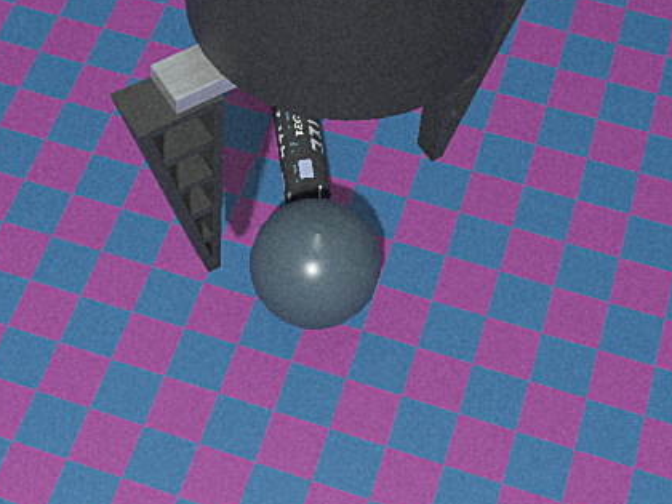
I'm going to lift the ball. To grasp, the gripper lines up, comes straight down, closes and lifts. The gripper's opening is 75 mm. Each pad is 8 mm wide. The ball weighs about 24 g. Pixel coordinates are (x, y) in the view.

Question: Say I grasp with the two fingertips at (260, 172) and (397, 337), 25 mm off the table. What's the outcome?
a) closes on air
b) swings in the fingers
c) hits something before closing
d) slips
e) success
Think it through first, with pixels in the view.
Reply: Way in: clear.
The fingers overlap it by 17 mm from their tips.
Width at the pads: 40 mm
Once gripped, the pads press on it about 10° from head-on.
Weight: about 24 g
Center of mass: (314, 263), 4 mm horizontally from the middle of where it's gripped
The pads can hold that.
Answer: e
